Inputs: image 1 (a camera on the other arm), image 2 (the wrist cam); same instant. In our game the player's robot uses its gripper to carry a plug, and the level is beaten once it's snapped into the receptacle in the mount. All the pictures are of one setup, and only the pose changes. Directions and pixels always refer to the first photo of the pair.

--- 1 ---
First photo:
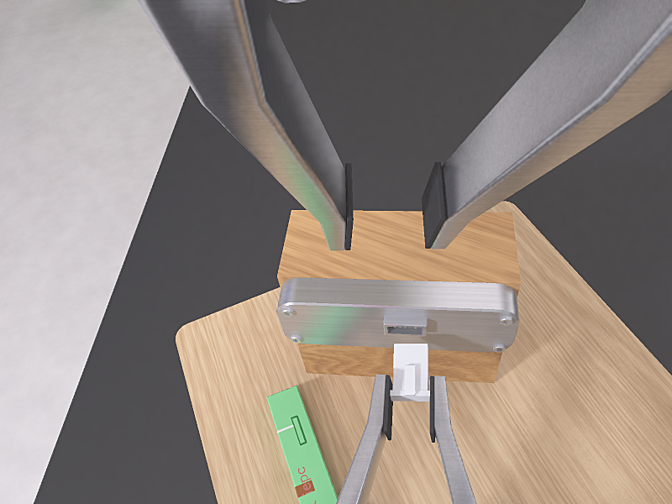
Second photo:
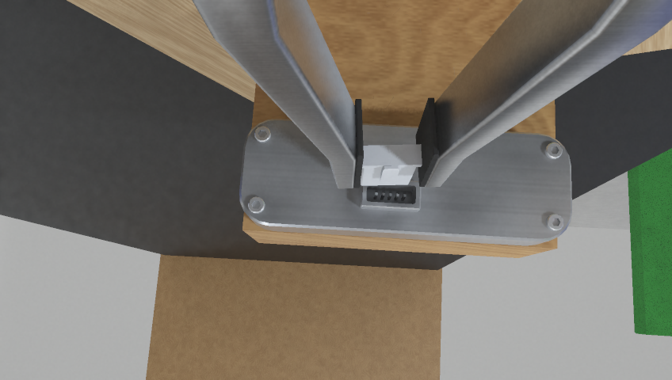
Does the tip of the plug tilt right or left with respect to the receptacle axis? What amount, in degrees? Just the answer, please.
Left, 1 degree
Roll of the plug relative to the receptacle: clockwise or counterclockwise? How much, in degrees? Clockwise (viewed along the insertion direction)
Counterclockwise, 5 degrees
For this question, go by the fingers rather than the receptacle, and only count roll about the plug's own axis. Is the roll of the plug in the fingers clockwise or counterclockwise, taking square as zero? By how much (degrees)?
0 degrees
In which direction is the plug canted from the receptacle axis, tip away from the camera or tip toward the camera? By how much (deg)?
Toward, 2 degrees

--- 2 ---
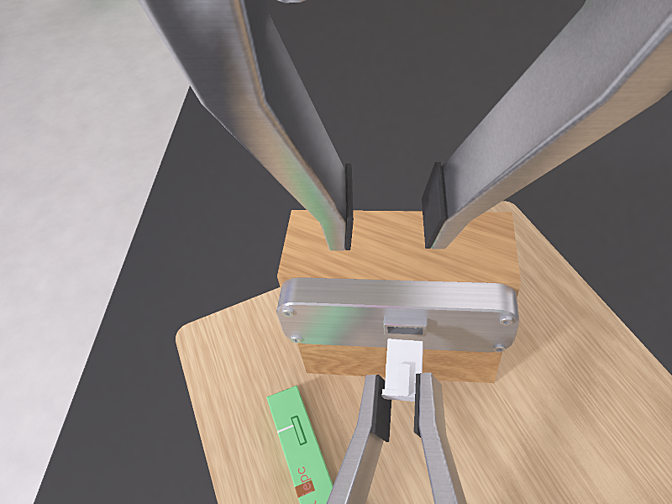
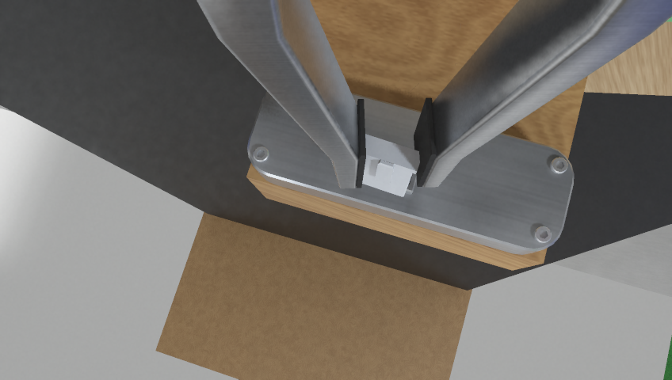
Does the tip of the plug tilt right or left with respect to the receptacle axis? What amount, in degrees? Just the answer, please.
Right, 1 degree
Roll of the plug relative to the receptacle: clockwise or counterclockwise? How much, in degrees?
Clockwise, 2 degrees
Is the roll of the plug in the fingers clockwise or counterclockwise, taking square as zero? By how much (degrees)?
Clockwise, 21 degrees
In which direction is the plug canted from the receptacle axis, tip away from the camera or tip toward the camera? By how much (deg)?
Toward, 8 degrees

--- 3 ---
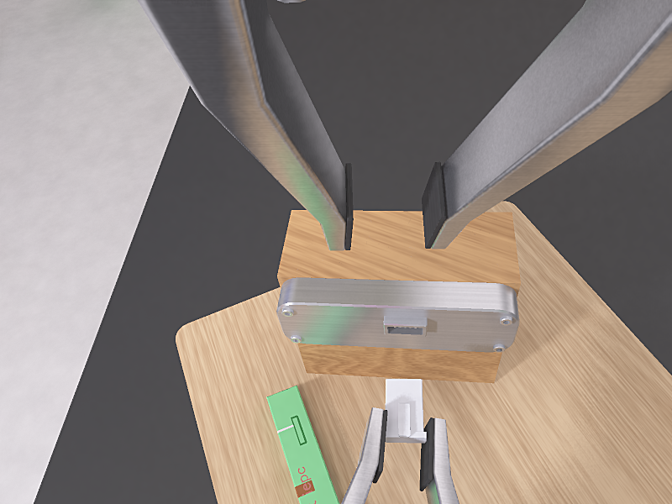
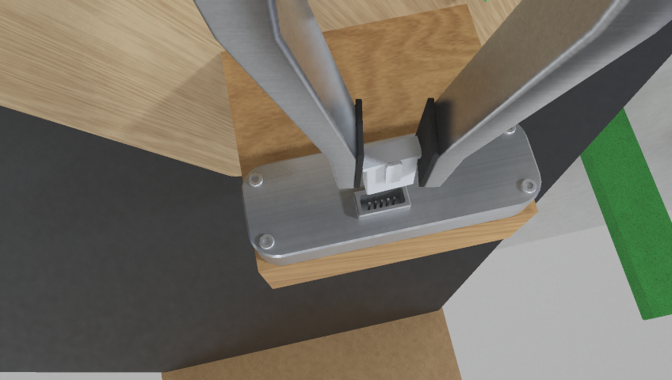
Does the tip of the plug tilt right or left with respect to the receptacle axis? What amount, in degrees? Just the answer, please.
Left, 2 degrees
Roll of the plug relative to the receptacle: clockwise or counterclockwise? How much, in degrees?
Counterclockwise, 1 degree
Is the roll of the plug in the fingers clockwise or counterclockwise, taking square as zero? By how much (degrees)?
Counterclockwise, 12 degrees
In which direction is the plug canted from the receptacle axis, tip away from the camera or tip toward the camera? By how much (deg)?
0 degrees
